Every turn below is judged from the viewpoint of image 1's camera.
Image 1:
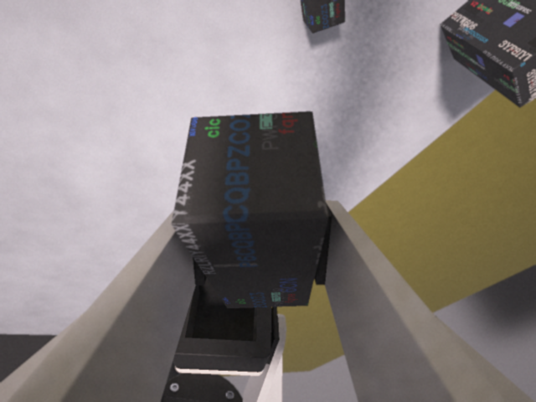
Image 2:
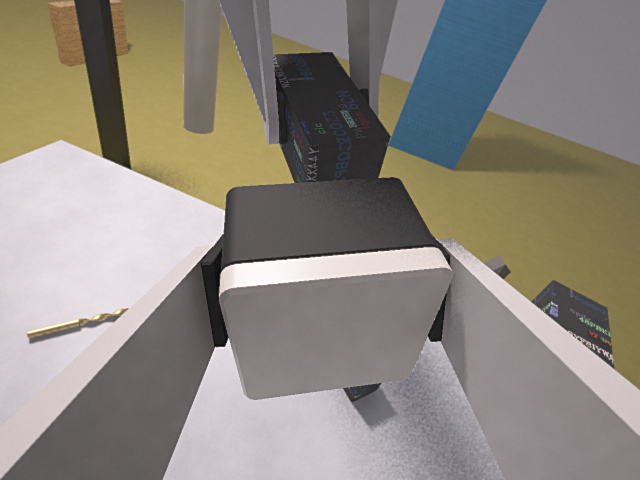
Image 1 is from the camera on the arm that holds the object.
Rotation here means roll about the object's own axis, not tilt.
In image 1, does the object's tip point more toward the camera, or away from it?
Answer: Away
